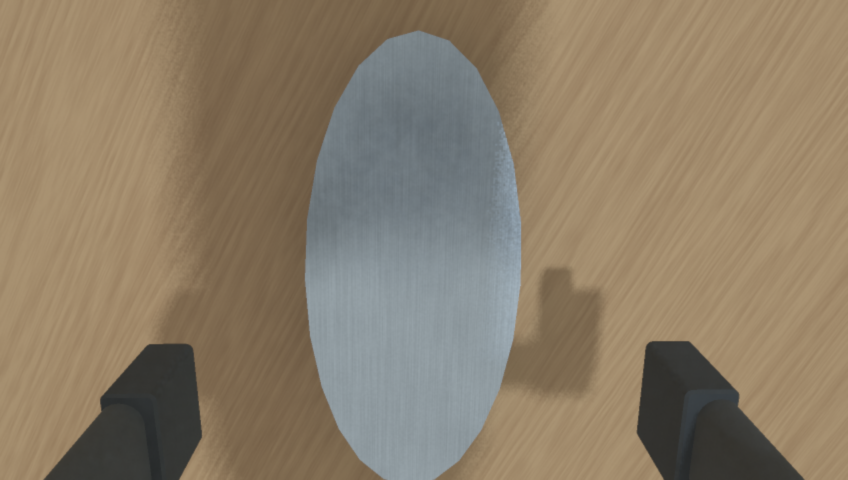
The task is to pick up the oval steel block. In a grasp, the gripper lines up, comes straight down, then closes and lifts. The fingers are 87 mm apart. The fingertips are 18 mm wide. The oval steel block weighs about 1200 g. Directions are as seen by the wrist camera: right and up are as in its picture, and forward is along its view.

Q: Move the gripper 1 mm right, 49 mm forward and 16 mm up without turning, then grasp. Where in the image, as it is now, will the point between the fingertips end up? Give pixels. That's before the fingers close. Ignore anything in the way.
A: (425, 289)

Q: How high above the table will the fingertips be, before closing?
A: 32 mm

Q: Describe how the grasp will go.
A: The fingers miss it, and close on air.

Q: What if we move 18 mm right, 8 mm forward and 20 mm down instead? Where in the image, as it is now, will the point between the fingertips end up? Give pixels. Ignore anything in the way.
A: (508, 477)

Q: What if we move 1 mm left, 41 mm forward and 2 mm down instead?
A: (417, 363)

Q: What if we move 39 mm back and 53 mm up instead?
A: (419, 67)
